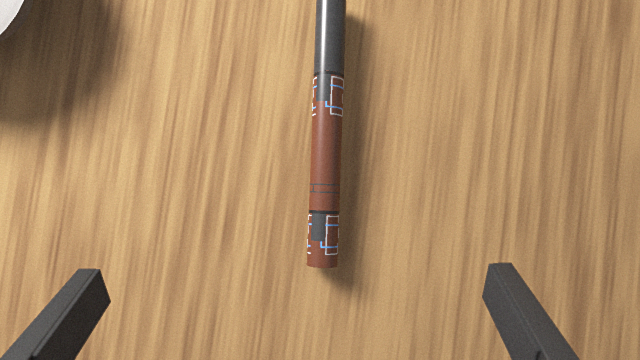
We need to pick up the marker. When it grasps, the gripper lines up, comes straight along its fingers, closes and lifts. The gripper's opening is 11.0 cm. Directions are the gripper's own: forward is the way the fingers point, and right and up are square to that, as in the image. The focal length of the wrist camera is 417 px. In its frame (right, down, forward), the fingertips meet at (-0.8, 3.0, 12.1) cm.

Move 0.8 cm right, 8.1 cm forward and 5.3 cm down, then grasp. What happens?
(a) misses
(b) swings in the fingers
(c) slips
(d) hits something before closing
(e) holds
e
